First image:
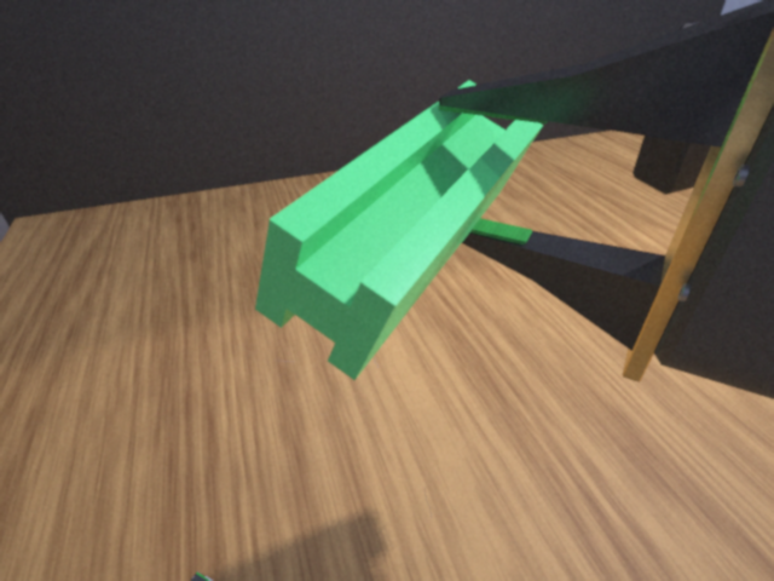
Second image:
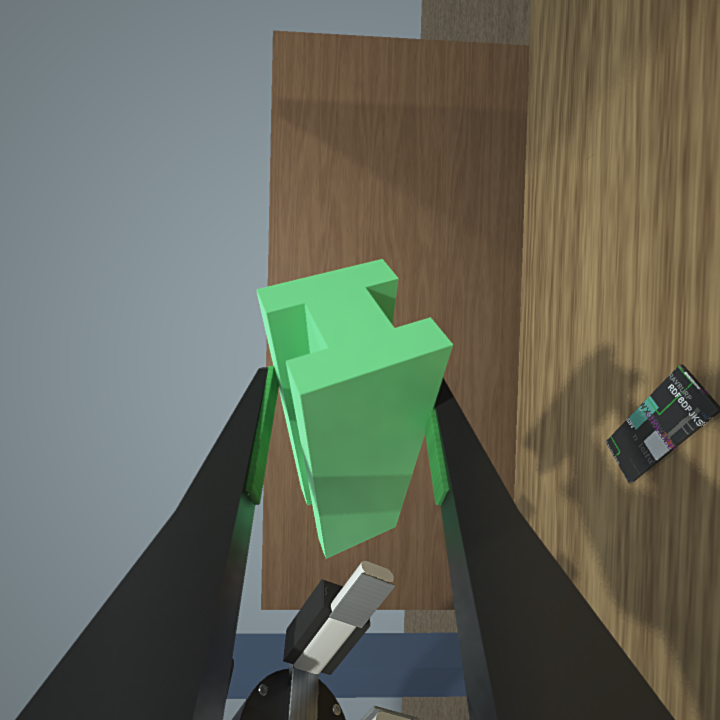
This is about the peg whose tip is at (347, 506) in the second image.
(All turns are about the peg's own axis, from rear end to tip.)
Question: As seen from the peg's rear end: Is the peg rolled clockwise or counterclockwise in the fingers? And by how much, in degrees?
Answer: counterclockwise, 23°

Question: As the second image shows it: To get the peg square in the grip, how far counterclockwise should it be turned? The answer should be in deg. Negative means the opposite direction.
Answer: -23
